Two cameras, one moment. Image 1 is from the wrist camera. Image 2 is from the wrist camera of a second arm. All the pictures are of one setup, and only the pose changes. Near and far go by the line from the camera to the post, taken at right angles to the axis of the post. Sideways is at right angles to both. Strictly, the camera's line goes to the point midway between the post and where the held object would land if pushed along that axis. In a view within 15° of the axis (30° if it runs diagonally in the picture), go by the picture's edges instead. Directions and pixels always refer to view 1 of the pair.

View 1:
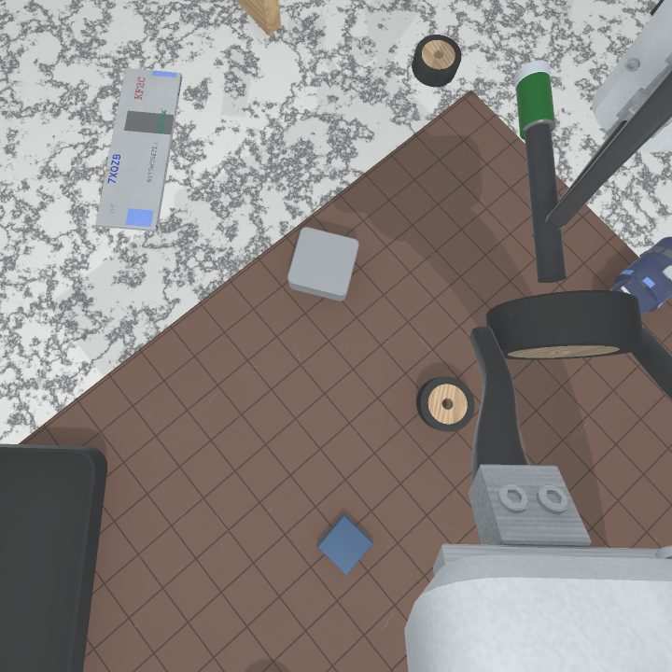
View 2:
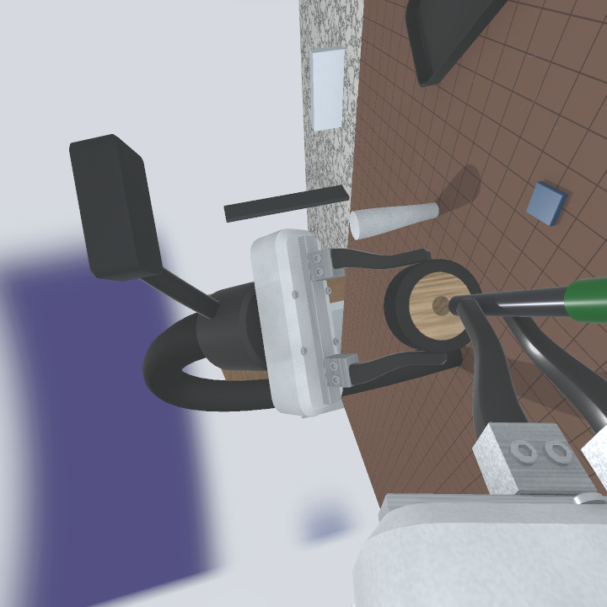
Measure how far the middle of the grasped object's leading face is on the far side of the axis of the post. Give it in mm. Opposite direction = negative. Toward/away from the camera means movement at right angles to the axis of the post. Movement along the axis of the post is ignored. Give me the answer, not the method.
-1.5
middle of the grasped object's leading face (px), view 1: [555, 307]
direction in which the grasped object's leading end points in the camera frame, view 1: [0.01, -0.98, 0.18]

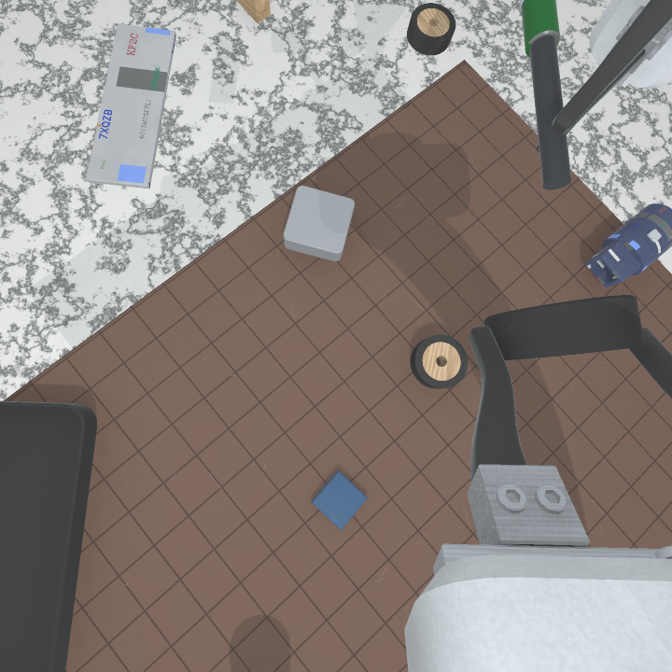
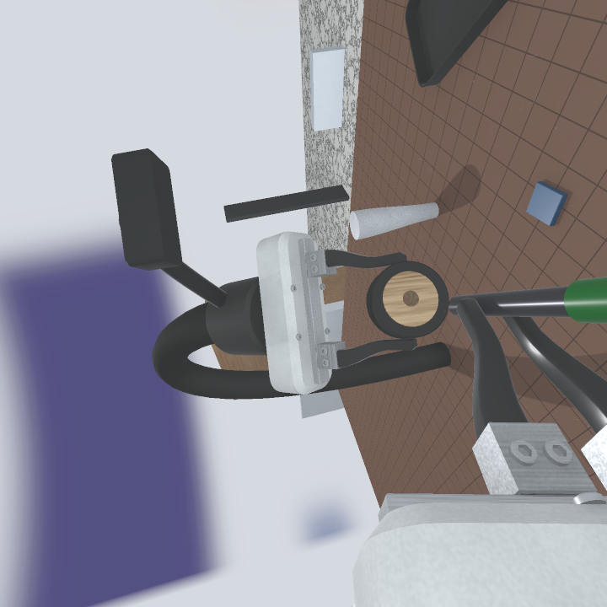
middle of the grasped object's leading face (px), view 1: [553, 308]
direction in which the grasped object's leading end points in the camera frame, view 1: [-0.12, -0.99, 0.08]

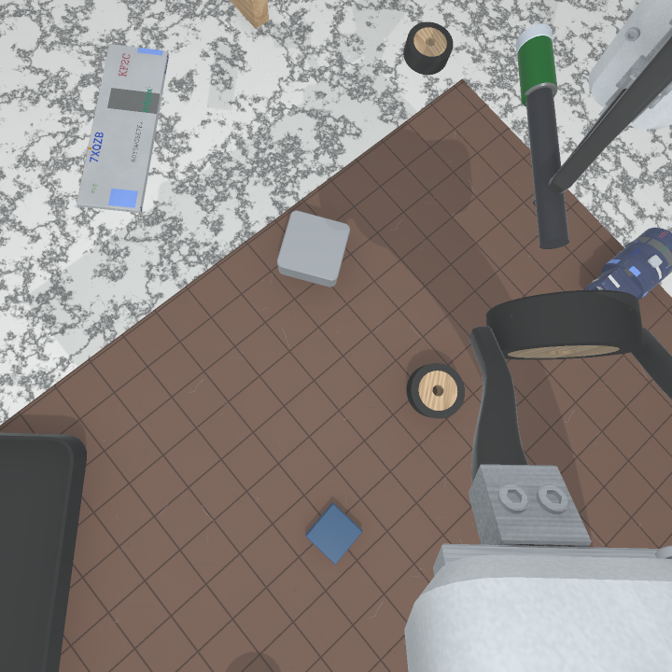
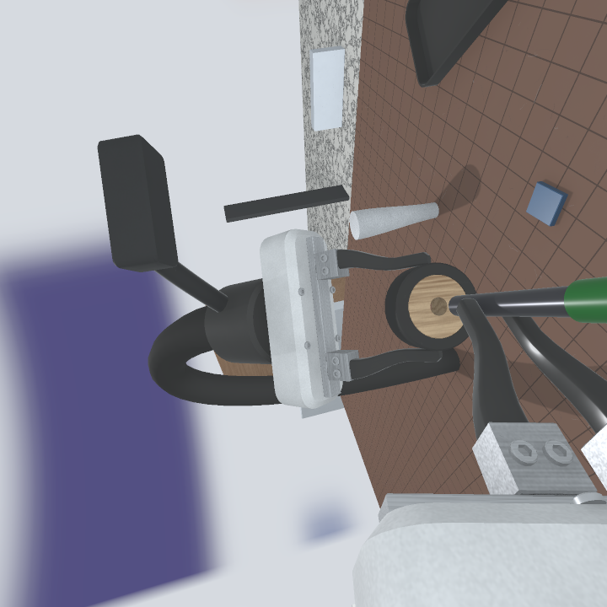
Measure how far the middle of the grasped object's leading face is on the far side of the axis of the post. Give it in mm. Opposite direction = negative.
2.9
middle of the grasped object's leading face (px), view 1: [555, 307]
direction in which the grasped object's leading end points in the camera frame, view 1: [0.01, -0.98, 0.18]

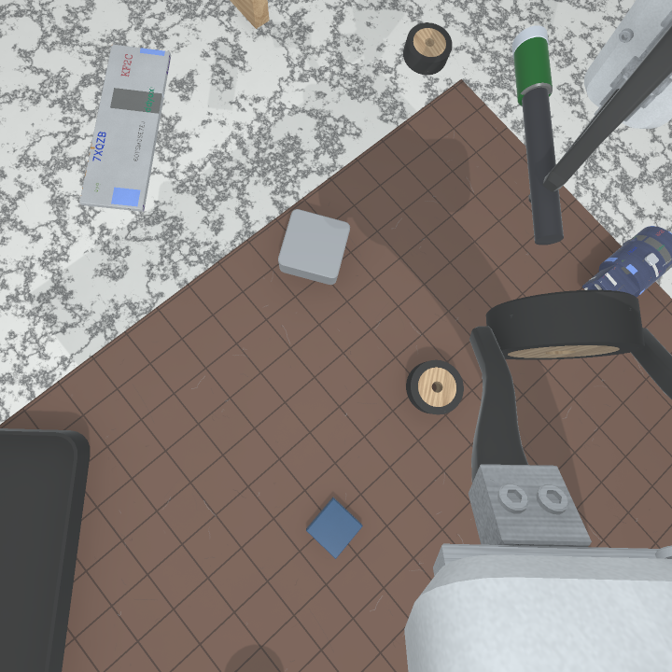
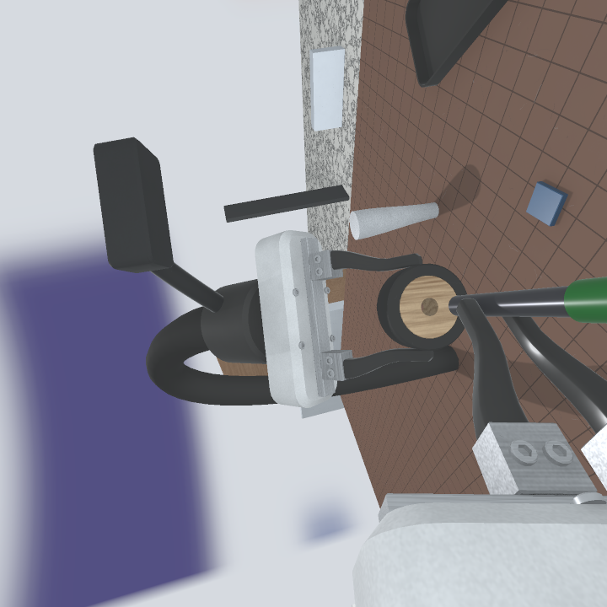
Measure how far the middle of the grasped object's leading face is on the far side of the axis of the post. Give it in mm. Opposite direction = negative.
0.0
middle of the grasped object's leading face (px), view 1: [555, 307]
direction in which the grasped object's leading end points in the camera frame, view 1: [0.01, -0.98, 0.18]
